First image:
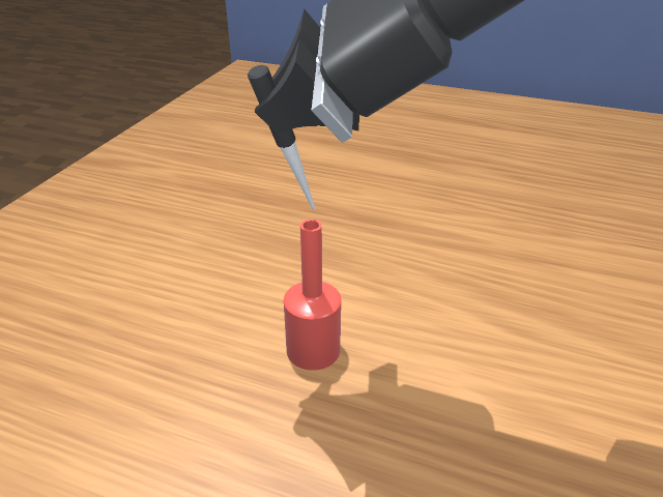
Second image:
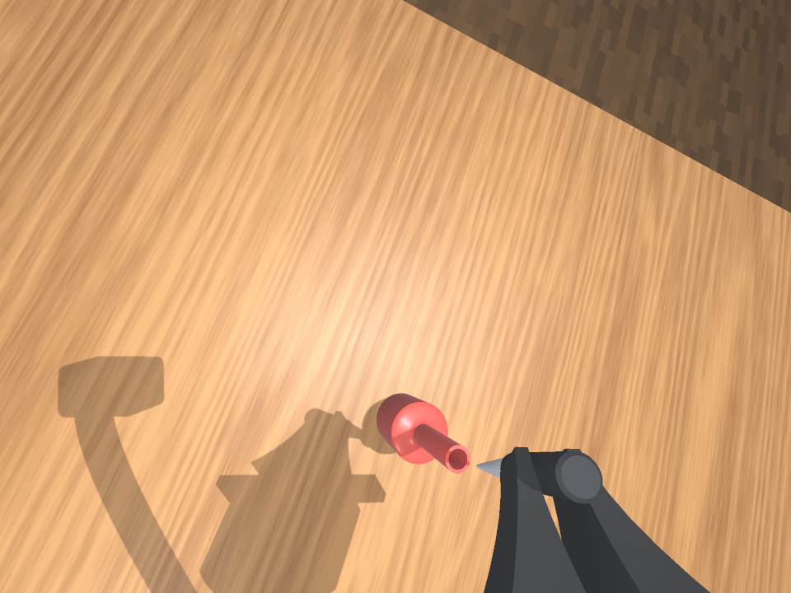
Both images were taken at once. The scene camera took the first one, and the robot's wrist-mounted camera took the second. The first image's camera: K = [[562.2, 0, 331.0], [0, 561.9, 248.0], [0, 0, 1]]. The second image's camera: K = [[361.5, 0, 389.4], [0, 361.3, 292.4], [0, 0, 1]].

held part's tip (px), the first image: x=313, y=209
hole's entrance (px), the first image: x=310, y=225
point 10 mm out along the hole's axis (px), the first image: x=310, y=211
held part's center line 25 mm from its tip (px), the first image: x=301, y=178
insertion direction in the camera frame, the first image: [-0.01, 0.81, 0.59]
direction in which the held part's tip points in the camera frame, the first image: [0.26, 0.64, 0.72]
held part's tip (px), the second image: x=478, y=466
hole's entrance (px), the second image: x=458, y=459
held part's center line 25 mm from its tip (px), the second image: x=493, y=467
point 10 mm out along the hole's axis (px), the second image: x=466, y=465
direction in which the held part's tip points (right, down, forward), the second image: [-0.02, 0.41, 0.91]
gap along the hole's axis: 7.1 mm
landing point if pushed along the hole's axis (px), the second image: x=471, y=461
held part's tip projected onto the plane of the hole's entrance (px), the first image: x=314, y=218

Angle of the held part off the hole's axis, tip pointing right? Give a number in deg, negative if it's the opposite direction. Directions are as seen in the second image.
11.6

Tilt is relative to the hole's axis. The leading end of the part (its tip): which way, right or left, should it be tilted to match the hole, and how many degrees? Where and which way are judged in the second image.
Left, 11.6°

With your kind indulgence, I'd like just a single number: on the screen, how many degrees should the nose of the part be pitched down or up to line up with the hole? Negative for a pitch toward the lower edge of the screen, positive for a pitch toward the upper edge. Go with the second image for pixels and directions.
+15.4°

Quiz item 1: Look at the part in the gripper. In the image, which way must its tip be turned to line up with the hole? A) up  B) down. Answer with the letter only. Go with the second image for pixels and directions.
A

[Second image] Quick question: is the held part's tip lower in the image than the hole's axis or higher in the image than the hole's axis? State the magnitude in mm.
1.7 mm lower

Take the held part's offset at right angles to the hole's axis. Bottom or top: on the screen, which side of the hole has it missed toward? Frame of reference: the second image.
bottom

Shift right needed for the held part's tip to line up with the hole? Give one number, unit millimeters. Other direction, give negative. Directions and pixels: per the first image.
-2.0
